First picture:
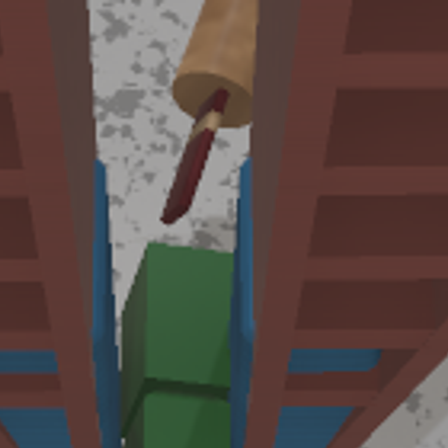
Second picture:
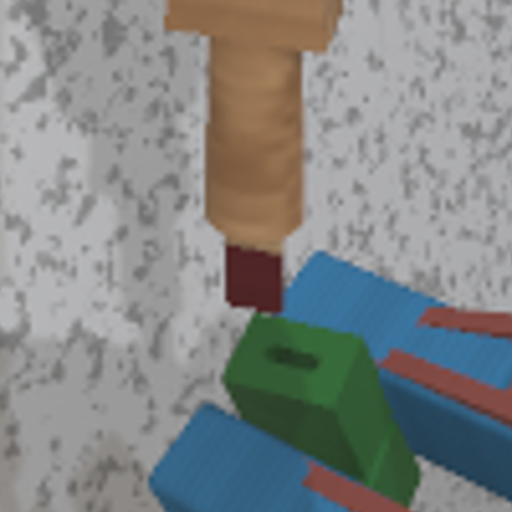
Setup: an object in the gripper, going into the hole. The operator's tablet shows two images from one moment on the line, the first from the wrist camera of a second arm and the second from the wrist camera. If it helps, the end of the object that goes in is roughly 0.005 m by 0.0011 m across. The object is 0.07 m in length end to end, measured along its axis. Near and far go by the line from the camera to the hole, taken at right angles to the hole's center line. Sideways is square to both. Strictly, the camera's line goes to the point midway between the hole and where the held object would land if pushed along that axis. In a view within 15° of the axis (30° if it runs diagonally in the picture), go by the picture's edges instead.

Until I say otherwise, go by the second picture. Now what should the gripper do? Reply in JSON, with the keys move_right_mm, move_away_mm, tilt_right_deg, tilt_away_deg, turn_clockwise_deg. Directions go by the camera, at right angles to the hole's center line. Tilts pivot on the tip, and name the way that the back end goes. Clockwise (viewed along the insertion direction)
{"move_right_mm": 0.9, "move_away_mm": -1.0, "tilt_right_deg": -19, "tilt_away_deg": -3, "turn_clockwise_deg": 11}
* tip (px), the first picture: (174, 215)
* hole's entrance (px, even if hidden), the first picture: (176, 284)
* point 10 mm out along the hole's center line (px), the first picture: (178, 174)
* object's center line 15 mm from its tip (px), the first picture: (231, 51)
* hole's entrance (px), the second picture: (291, 358)
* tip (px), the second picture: (254, 305)
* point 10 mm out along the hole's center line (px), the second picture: (258, 289)
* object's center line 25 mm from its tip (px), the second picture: (254, 63)
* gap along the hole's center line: 7.1 mm
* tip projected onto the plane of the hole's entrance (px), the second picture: (278, 354)
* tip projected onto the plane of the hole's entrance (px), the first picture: (173, 292)
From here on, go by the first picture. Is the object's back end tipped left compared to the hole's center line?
no
